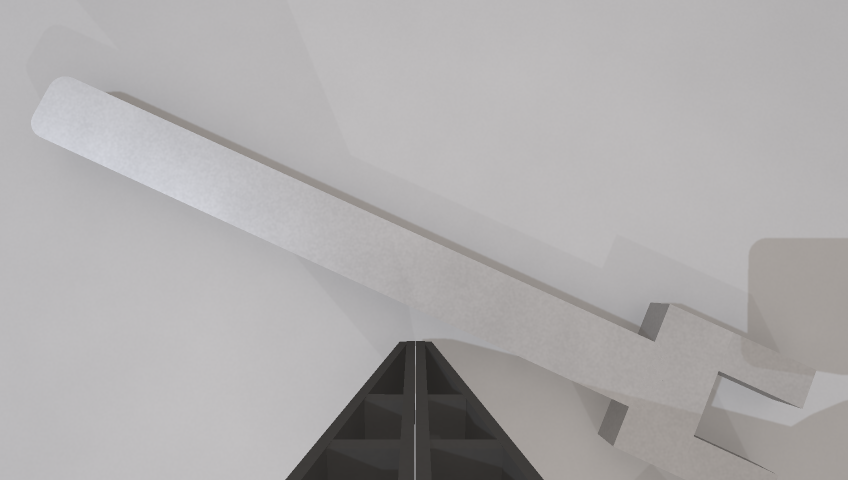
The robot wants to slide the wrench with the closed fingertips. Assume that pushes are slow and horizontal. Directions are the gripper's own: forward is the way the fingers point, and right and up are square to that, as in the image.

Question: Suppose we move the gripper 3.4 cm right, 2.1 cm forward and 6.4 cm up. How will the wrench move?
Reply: It slides, and turns counterclockwise by about 25° (seen from above).
